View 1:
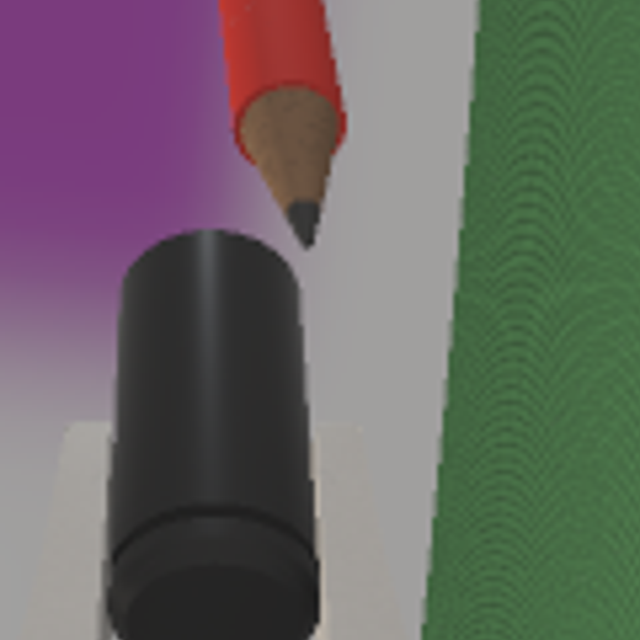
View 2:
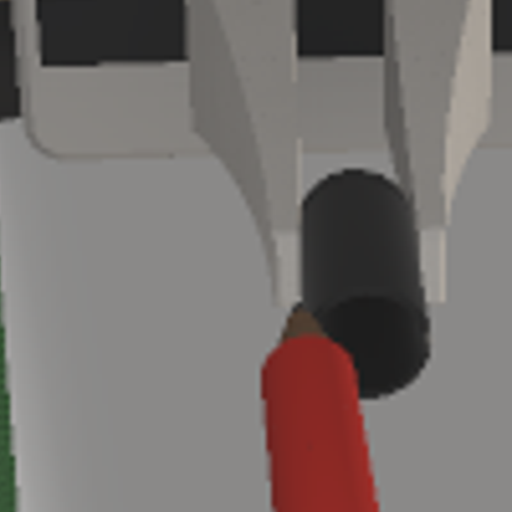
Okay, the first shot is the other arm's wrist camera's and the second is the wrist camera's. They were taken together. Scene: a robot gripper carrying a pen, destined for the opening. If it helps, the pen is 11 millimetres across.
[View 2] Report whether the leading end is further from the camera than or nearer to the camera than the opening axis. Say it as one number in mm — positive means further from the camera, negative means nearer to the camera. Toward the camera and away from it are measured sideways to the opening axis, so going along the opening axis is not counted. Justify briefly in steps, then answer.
View 2: leading end at [297, 305], opening at [367, 344]
View 1: leading end at [307, 244], opening at [209, 298]
Let g be the gap along the axis, d the offset away from view 2's camera, and s the offset to the right in view 2
s ≈ -8.4 mm
In view 2 it looks -5.8 mm out along the axis: 0.48 g + 0.88 d + 0.03 s = -5.8
In view 1 it looks 4.7 mm out along the axis: 0.63 g - 0.77 d + 0.04 s = 4.7
Solving: g = 0.2 mm, d = -6.4 mm
=> -6.4
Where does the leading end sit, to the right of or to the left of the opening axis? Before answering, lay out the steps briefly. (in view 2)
Leading end at [297, 305], opening at [367, 344]
Gap along the axis ≈ 0.2 mm
Pushed straight in, it lands at [297, 304]
Its miss has a component of 66.6 px to the left
Scale that way ≈ 7.95 px/mm
Offset = 66.6 / 7.95 = 8.4 mm
=> Left
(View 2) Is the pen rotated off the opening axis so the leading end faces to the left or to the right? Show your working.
Leading end at [297, 305]
30 mm back along its center line: [314, 428]
If it were straight, that would be at [302, 428]
The difference has a component of 11.7 px to the right
At about 8.98 px/mm, that's 11.7 / 8.98 = 1.3 mm
Its rear end leans asin(1.3 / 30) = 2° that way, so its leading end points to the left
=> Left
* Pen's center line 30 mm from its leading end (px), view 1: [280, 63]
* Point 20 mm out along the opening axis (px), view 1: [208, 169]
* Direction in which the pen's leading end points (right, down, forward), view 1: [0.05, 0.58, -0.82]
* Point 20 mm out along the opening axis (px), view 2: [376, 425]
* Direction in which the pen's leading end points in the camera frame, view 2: [-0.09, -0.53, 0.84]
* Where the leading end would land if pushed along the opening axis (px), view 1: [307, 245]
